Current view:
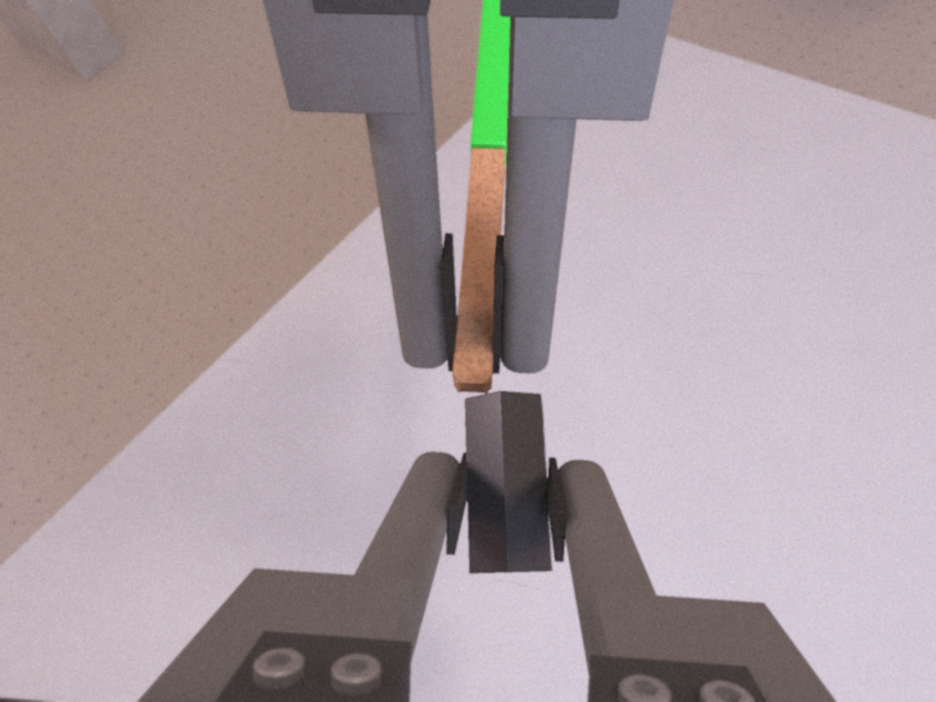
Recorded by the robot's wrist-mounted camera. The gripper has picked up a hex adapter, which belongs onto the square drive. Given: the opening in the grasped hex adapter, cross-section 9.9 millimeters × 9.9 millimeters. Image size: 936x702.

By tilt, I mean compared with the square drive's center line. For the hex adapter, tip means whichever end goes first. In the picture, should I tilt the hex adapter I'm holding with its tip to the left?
No
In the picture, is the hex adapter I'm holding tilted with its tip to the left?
Yes
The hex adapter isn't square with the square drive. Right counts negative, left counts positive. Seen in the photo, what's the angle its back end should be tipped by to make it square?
5°
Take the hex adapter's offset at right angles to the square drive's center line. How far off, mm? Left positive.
-8.1 mm
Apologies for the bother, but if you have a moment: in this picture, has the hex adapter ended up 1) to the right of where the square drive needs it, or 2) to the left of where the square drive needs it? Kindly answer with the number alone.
1
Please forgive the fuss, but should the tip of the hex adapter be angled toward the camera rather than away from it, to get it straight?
No
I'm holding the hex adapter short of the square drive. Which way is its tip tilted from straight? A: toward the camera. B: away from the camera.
A
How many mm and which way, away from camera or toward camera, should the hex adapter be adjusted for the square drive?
1.1 mm away from the camera.
